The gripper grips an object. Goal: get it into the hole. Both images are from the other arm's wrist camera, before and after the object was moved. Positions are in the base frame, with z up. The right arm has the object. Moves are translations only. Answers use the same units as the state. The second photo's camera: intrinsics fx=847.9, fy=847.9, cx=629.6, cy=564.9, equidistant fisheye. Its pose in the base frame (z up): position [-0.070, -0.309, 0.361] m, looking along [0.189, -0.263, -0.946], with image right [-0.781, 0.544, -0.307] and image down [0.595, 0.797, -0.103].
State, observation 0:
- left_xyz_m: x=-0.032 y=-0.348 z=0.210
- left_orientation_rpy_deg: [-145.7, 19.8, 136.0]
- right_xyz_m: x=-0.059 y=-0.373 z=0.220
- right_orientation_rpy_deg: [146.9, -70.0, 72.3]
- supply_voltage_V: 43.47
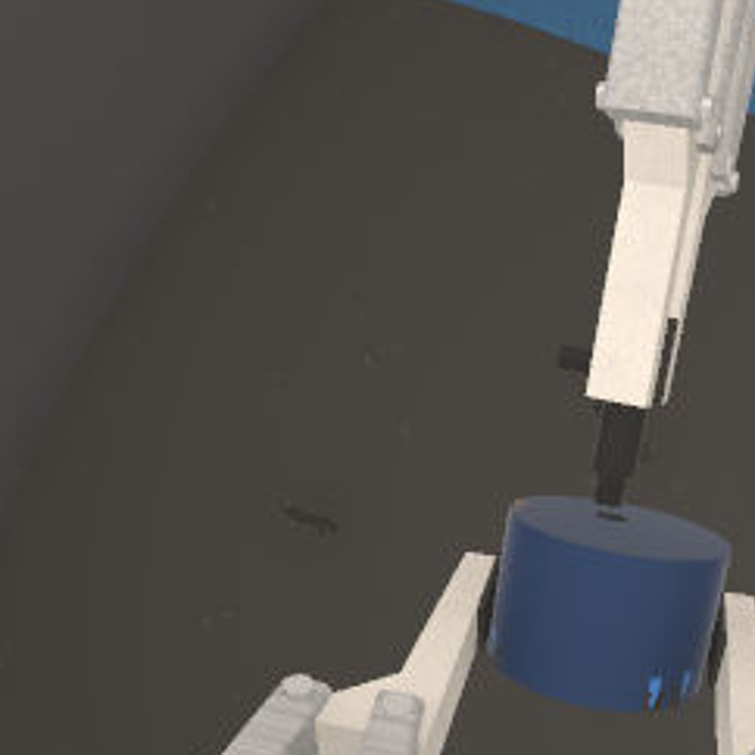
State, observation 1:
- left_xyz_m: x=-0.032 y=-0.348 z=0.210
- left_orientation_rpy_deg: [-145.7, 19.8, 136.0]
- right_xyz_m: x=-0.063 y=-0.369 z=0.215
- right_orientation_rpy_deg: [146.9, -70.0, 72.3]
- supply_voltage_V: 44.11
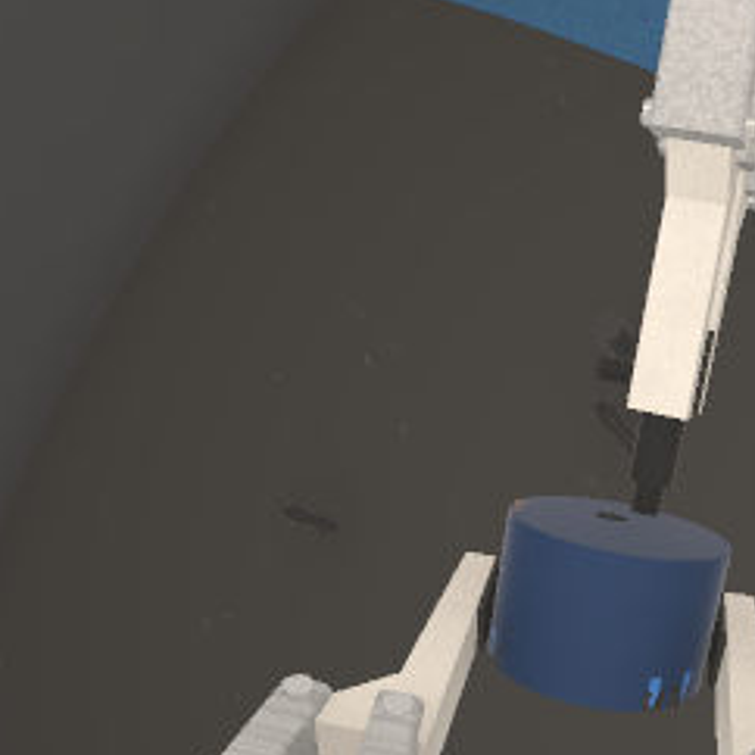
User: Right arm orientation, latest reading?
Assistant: [146.9, -70.0, 72.3]

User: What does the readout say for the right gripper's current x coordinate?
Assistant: -0.063
